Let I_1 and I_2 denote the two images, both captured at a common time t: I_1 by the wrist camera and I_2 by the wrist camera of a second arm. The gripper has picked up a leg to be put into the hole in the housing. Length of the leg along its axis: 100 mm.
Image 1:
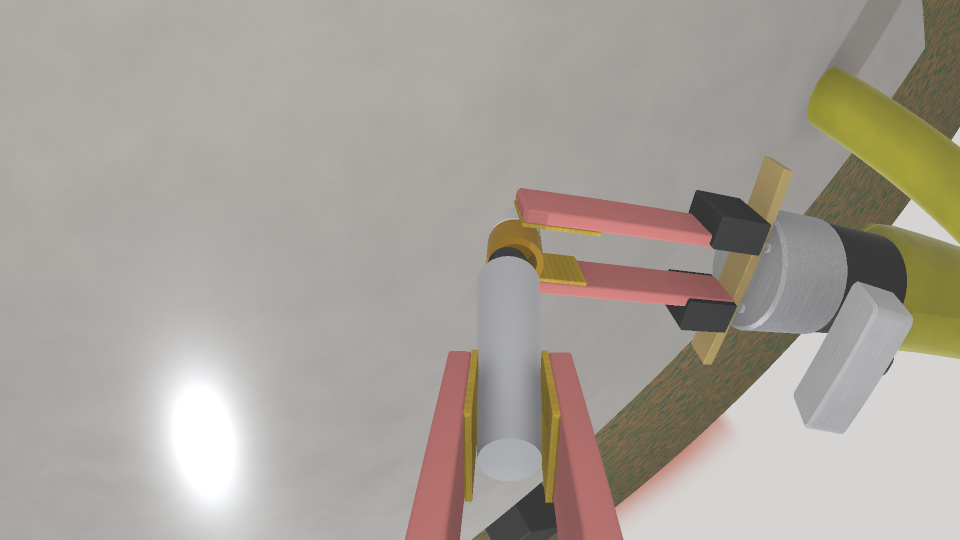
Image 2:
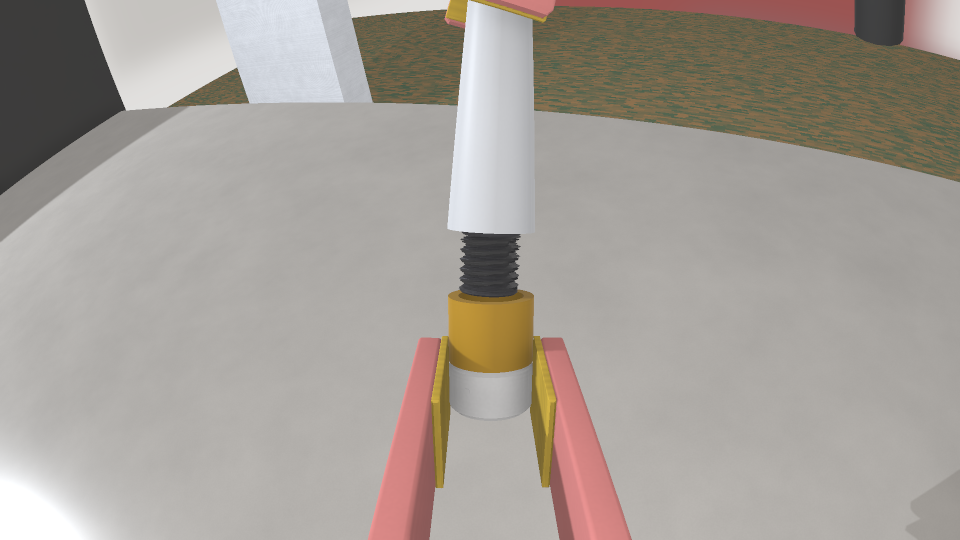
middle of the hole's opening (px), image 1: (514, 263)
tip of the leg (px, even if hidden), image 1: (507, 264)
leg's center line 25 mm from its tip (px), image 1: (508, 296)
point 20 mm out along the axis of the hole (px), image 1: (515, 290)
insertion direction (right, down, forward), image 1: [0.05, -0.49, 0.87]
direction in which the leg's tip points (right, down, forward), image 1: [0.04, -0.45, 0.89]
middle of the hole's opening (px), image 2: (491, 295)
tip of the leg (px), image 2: (488, 291)
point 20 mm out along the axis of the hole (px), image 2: (491, 217)
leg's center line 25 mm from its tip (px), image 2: (492, 196)
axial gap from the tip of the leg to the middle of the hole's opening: 0.4 mm
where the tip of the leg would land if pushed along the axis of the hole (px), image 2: (488, 293)
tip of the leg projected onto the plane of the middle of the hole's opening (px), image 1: (507, 264)

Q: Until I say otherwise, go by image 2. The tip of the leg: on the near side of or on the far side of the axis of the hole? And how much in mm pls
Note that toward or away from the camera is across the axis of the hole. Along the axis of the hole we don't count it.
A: 2.7 mm to the far side

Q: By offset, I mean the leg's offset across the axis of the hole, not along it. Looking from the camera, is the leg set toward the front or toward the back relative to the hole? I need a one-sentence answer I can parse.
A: It is set toward the back.

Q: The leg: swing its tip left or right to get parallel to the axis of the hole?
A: right

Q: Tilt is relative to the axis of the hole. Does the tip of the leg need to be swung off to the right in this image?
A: Yes.

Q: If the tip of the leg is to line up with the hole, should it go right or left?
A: right

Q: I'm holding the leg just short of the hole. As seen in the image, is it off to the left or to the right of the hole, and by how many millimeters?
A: To the left, 0.7 mm

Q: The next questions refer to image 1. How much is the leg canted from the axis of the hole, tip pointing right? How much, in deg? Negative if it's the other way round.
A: -1
